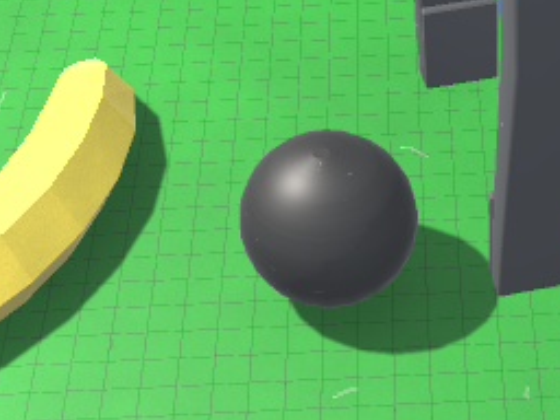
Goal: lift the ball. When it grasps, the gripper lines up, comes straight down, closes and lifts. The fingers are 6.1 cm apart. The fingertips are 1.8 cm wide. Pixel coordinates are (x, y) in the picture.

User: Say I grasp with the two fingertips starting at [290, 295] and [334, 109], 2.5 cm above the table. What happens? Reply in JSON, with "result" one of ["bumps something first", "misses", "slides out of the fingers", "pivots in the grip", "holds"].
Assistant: {"result": "holds"}
